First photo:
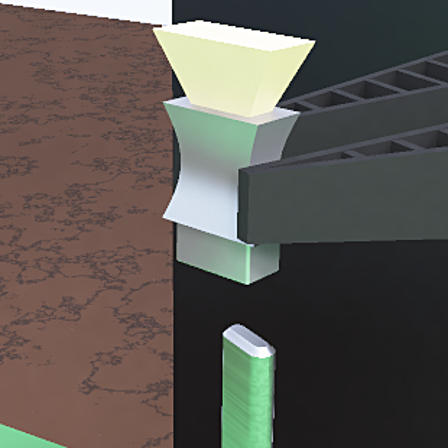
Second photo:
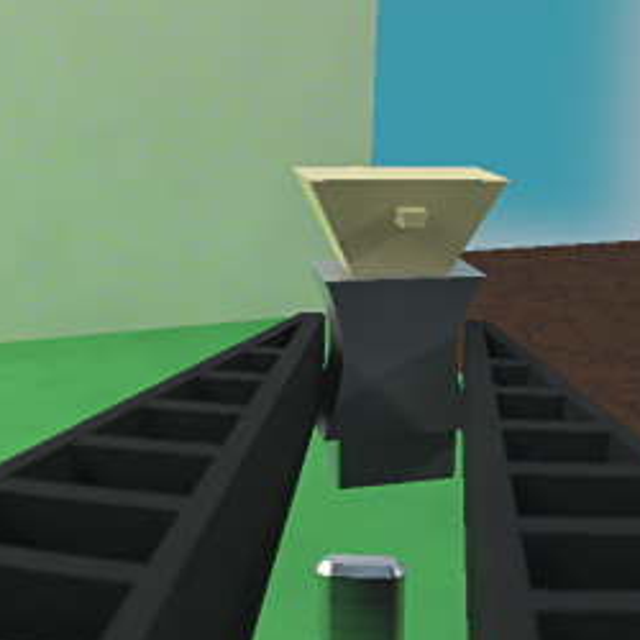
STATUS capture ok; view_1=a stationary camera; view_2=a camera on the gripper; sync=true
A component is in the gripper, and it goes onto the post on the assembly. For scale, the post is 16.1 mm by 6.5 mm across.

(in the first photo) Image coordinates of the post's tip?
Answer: (249, 335)

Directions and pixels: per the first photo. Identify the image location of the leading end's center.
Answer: (227, 265)

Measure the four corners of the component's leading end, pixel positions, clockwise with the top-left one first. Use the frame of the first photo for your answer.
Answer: (174, 260), (208, 246), (280, 270), (247, 285)

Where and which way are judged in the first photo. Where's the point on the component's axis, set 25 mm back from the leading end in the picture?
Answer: (229, 158)

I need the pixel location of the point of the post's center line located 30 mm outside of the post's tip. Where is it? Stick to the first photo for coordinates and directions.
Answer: (251, 211)

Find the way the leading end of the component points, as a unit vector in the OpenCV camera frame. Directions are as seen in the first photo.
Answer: [-0.04, 0.95, 0.31]

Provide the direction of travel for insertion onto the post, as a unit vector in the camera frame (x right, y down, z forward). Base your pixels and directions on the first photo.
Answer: [-0.03, 0.94, 0.33]

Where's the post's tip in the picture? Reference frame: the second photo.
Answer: (361, 559)

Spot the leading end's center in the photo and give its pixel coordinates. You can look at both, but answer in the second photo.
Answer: (388, 470)

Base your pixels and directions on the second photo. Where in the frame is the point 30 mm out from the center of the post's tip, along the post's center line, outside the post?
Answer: (363, 403)

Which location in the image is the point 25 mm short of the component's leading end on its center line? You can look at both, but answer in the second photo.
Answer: (392, 334)

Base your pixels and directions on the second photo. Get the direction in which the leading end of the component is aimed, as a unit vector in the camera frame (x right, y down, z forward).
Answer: [-0.05, 0.97, 0.24]

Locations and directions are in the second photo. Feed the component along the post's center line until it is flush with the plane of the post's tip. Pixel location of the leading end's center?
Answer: (386, 551)

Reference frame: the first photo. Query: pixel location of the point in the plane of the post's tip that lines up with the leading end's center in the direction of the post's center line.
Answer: (226, 331)

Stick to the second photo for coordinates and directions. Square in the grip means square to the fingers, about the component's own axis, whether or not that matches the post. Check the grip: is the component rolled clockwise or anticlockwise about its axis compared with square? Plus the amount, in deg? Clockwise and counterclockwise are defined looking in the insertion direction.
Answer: 19.2 degrees anticlockwise

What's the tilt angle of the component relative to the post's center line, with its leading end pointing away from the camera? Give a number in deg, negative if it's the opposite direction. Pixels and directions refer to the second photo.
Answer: 0.9

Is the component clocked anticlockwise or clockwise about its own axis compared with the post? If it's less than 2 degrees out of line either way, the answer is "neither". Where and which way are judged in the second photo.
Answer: Anticlockwise

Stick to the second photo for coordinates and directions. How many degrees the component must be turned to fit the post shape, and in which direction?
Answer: 17.1° clockwise

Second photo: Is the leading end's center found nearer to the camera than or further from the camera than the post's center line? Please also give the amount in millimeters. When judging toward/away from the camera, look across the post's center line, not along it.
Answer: 3 mm further

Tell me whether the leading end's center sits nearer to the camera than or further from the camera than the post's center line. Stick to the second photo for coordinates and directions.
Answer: Further
